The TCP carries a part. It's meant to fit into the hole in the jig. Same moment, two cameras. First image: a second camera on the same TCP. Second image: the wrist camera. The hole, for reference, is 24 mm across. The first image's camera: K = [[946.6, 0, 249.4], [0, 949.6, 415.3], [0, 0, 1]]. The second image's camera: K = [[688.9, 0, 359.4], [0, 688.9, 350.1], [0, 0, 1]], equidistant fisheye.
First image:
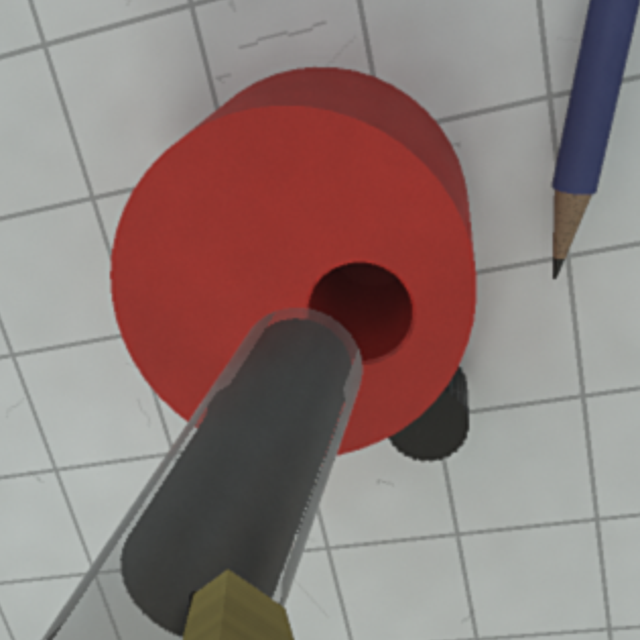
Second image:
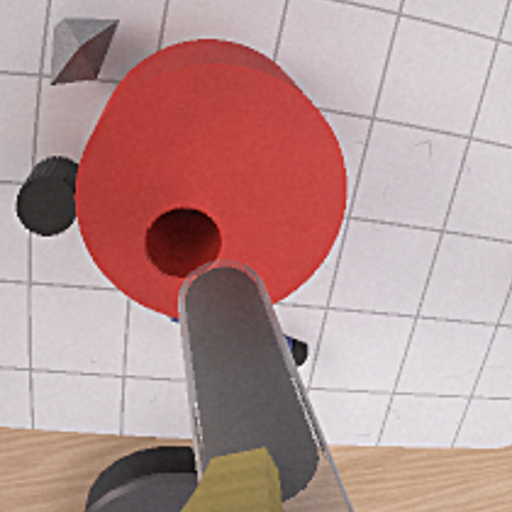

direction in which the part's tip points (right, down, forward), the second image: [-0.27, -0.48, 0.84]
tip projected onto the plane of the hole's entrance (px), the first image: (327, 282)
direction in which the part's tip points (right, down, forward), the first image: [0.24, -0.43, 0.87]
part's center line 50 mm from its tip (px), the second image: (249, 408)
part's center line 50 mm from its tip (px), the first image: (231, 505)
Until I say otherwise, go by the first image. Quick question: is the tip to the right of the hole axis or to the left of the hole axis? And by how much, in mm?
left, 8.8 mm
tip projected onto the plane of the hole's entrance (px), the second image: (213, 230)
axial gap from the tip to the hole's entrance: 46.5 mm
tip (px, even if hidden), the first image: (301, 364)
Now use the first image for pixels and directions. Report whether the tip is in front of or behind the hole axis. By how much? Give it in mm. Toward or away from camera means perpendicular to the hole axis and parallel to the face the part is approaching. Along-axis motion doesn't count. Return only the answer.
in front, 5.4 mm
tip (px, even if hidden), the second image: (222, 300)
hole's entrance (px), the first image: (359, 313)
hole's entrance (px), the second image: (183, 244)
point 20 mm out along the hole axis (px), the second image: (184, 271)
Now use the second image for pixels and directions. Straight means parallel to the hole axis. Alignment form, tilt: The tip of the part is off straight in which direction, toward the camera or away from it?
The tip is off straight by 3.1° away from the camera.
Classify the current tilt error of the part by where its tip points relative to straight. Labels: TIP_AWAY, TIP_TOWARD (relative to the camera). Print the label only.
TIP_AWAY
